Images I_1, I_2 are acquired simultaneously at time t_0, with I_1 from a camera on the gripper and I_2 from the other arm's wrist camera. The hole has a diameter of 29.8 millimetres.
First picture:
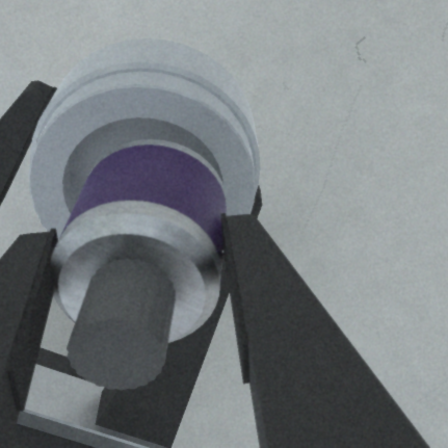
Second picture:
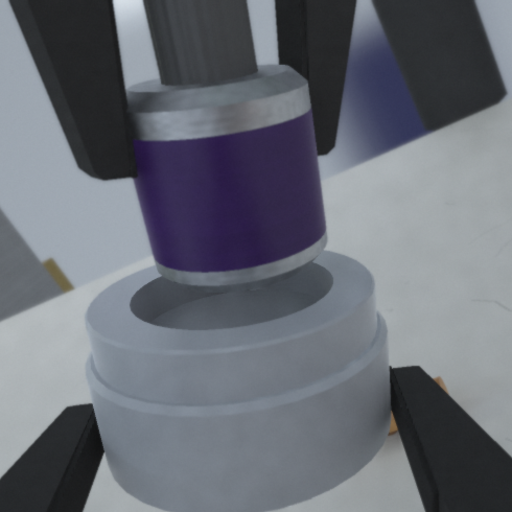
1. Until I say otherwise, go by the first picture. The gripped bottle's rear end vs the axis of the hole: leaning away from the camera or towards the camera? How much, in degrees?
Away, 2.9°
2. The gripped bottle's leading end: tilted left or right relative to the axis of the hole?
Right
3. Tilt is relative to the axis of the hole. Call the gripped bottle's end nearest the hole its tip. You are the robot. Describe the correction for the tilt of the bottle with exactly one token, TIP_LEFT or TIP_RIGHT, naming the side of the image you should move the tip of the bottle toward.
TIP_LEFT
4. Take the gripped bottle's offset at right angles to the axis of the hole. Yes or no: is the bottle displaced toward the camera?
Yes
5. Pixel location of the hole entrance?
(144, 190)
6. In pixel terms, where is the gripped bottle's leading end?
(157, 195)
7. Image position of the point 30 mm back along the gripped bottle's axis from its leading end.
(127, 310)
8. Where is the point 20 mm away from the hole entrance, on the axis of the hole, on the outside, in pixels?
(133, 253)
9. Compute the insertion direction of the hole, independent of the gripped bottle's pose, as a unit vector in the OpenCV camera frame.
[-0.09, -0.44, 0.89]
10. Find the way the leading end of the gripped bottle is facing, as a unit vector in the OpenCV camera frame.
[-0.01, -0.48, 0.88]
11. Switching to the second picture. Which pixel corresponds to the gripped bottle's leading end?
(245, 261)
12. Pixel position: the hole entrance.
(233, 287)
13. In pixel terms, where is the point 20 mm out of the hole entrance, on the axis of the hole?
(214, 151)
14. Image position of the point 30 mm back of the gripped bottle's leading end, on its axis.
(204, 47)
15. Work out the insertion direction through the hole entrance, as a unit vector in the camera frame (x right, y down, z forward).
[0.06, 0.92, 0.38]
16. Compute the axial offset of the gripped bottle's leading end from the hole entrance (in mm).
3.3 mm
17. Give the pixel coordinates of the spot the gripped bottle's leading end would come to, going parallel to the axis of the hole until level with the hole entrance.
(248, 281)
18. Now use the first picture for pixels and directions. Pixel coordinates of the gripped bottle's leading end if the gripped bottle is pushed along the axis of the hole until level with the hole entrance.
(159, 186)
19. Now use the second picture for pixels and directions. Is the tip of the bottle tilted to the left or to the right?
The tip is tilted to the right.
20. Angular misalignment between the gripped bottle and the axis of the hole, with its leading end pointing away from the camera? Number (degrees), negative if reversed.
3.8
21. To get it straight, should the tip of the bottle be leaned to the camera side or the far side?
Lean it 3.8° to the camera side.
